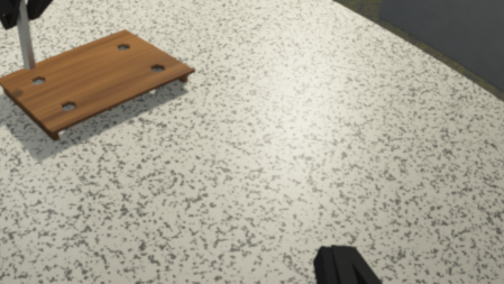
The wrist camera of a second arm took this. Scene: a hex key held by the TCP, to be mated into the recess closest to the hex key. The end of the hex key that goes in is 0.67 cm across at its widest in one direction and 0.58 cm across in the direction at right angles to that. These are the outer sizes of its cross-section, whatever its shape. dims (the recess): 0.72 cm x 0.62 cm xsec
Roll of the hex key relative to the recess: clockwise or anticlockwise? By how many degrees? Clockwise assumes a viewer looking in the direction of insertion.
Unclear from this view: somewhere between 25° clockwise and 15° anticlockwise. I'd look again from closer, or from another side.
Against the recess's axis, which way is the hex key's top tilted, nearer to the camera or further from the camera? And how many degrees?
Further, 5°
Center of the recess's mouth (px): [38, 80]
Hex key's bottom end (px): [30, 67]
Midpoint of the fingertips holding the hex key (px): [20, 21]
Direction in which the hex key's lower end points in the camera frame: [0.05, 0.78, 0.62]
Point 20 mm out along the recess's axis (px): [32, 46]
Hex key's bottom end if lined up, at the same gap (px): [35, 67]
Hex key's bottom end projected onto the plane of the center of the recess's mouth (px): [32, 80]
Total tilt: 5°
